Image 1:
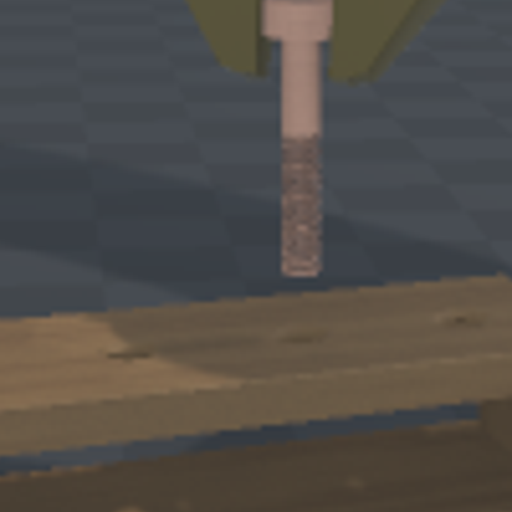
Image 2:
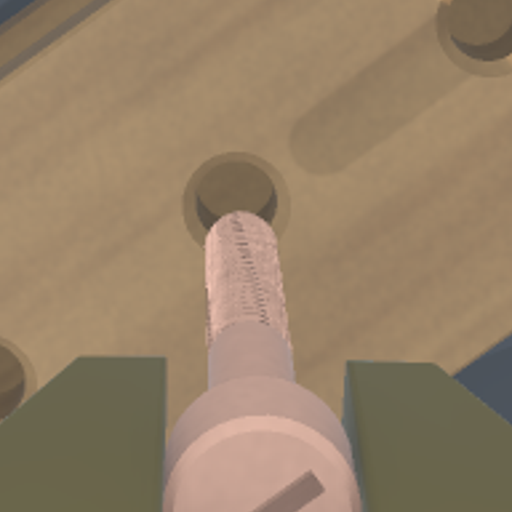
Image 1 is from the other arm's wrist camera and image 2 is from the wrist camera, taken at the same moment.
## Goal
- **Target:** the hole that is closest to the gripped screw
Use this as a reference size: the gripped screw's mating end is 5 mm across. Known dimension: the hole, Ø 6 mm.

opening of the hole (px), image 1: [301, 333]
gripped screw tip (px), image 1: [300, 272]
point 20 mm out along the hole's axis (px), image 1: [301, 183]
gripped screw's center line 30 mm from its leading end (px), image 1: [301, 40]
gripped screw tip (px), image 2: [240, 246]
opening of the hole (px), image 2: [236, 206]
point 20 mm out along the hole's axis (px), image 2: [245, 315]
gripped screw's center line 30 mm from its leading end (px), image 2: [257, 462]
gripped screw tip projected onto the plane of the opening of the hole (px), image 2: [237, 205]
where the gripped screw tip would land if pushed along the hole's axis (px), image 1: [300, 333]
